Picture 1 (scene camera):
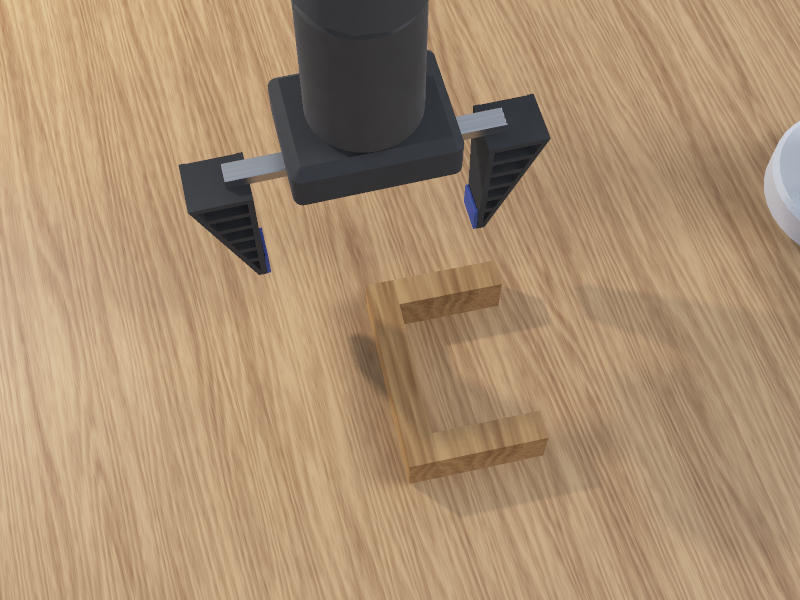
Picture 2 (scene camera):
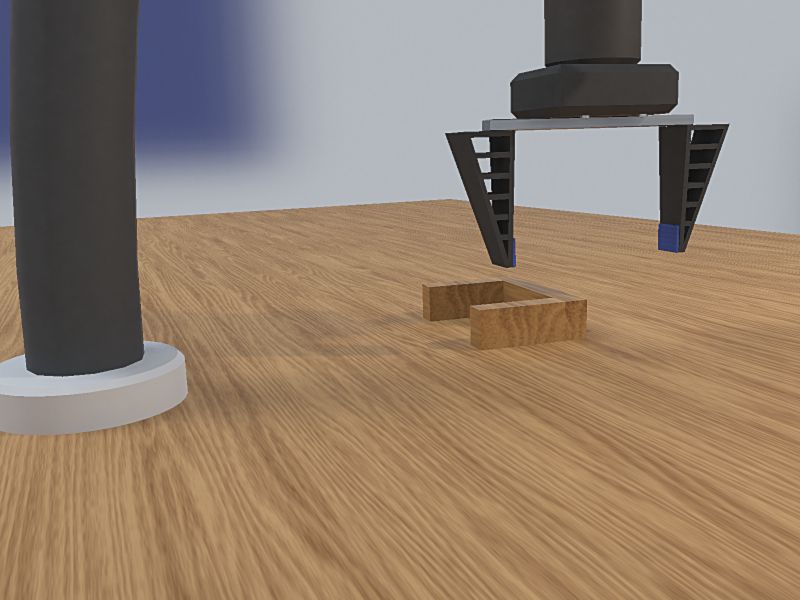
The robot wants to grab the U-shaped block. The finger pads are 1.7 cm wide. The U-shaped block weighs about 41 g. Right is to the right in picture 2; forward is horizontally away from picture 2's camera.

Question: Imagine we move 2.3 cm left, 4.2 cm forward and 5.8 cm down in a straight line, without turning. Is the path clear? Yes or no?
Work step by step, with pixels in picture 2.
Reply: Path of the gripper's tip: (590, 258) to (536, 341)
Height above the table: 4.9 cm to -0.8 cm
After 3.5 cm, a finger hits the U-shaped block at (481, 305).
Answer: No
